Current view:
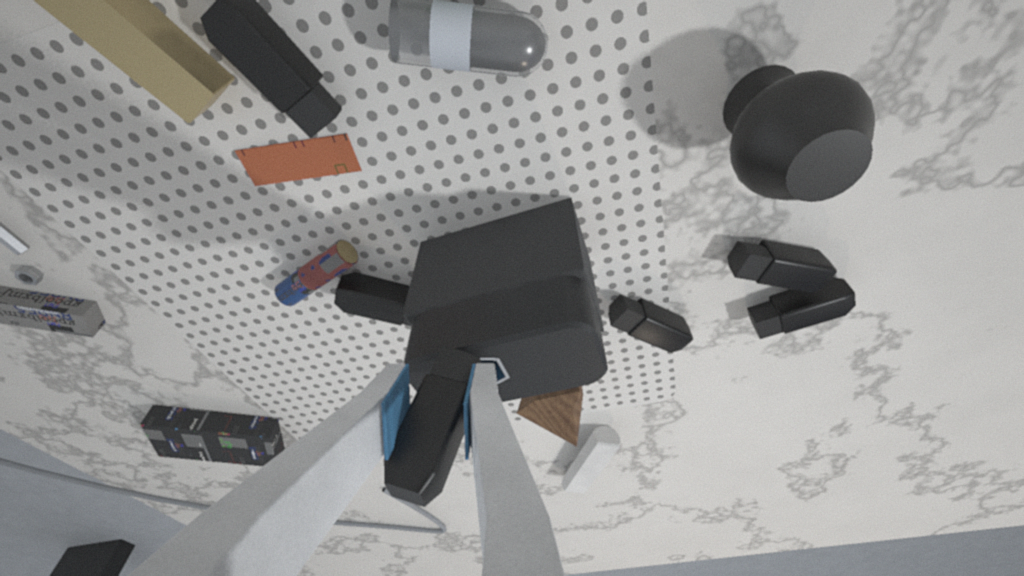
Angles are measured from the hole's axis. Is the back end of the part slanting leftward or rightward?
It slants leftward.
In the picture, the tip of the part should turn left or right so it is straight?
left
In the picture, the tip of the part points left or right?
right
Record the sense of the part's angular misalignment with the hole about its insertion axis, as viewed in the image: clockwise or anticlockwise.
clockwise
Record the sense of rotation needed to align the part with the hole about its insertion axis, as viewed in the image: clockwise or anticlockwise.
anticlockwise
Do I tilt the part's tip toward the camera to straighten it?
No.
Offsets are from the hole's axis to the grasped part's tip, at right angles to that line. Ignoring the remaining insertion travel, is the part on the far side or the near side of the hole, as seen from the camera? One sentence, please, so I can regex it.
It is on the near side.
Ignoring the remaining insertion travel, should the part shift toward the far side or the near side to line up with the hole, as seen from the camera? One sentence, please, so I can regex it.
It should shift toward the far side.
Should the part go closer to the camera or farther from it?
Farther
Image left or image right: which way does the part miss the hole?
Image left
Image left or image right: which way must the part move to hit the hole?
Image right
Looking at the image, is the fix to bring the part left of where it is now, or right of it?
The fix is to bring it right.
